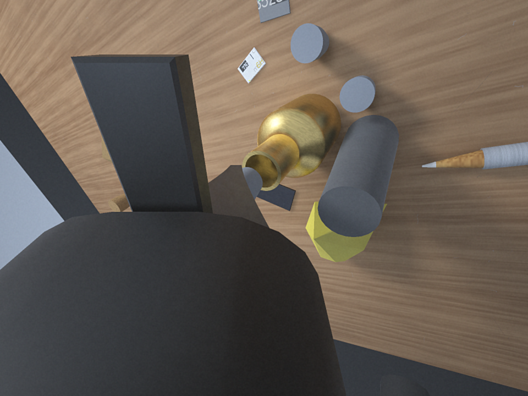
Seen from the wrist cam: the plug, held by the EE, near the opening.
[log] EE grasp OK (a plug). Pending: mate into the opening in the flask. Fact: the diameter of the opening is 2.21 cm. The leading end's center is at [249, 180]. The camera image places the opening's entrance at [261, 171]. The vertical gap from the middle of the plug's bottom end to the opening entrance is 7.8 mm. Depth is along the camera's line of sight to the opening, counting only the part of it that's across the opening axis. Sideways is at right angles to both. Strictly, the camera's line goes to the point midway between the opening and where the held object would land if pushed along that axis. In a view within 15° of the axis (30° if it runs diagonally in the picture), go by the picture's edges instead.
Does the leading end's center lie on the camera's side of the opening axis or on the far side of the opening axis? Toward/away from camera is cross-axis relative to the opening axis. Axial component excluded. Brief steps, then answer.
Leading end at [249, 180], opening at [261, 171]
Gap along the axis ≈ 7.8 mm
Pushed straight in, it lands at [256, 174]
Its miss has a component of 5.7 px away from the camera
Scale that way ≈ 1.28 px/mm
Offset = 5.7 / 1.28 = 4.5 mm
=> Far side
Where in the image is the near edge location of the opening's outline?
[272, 161]
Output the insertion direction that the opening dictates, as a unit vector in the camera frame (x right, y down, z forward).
[0.44, -0.50, 0.74]
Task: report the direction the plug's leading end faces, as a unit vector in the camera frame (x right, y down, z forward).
[0.44, -0.50, 0.74]
